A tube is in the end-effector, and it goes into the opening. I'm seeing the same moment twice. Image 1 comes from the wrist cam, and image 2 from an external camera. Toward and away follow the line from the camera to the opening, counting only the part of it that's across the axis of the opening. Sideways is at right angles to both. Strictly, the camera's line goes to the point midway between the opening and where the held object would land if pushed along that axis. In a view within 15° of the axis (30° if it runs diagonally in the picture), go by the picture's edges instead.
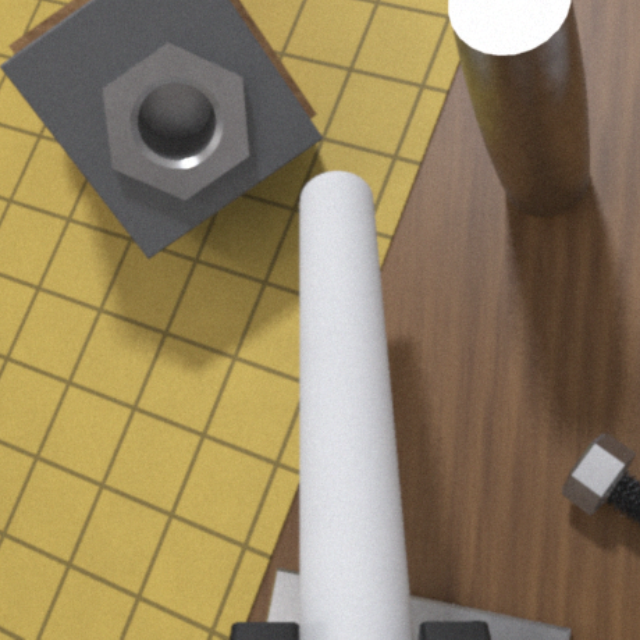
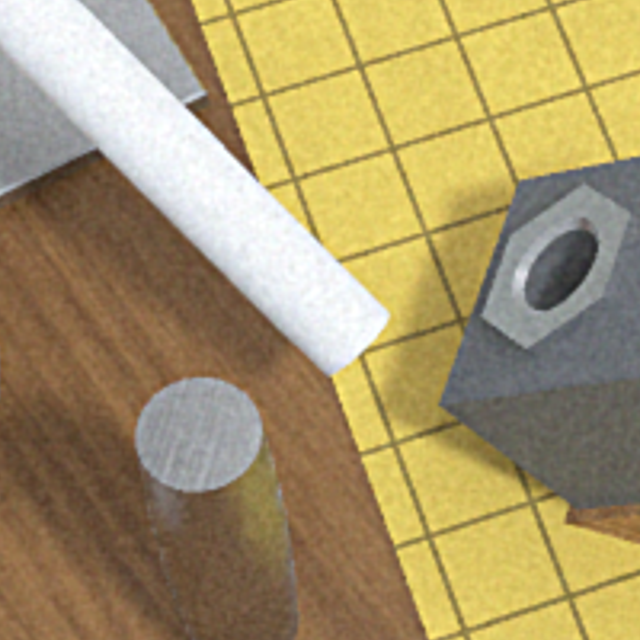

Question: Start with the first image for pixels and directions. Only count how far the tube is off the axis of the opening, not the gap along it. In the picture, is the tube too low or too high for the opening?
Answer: It's too low in the picture.

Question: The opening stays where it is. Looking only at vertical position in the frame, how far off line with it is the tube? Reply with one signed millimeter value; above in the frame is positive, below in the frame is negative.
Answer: -14.0 mm

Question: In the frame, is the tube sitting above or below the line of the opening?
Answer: Below

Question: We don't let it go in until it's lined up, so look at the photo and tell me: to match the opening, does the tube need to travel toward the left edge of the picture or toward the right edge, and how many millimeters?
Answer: Toward the left edge, 29.8 mm

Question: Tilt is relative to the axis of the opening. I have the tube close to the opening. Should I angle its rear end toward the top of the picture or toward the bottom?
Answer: Top

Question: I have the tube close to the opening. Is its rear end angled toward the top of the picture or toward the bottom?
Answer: Bottom

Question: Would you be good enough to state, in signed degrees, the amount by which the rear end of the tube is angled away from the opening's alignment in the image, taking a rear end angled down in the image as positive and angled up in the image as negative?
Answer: +22°

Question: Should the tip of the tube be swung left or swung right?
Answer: It should be swung left.

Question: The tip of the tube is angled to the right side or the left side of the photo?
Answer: It is angled to the right side.

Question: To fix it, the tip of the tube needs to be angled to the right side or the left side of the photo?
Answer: It needs to be angled to the left side.
